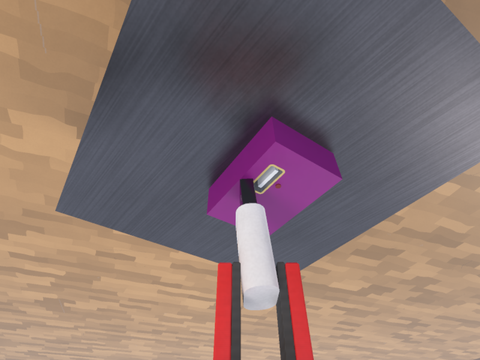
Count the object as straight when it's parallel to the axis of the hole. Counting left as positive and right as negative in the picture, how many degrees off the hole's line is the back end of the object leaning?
-4.3°
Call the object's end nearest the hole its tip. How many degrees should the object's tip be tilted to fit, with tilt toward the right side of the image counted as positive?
4.3°
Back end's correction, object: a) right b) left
b
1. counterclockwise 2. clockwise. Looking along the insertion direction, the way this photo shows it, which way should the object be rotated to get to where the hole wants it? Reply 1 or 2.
2
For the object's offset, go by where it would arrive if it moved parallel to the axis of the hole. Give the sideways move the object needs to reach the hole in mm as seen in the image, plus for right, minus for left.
+7.1 mm
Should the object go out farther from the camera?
No
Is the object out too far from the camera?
Yes
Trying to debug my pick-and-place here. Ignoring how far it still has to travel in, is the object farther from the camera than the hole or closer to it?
Farther
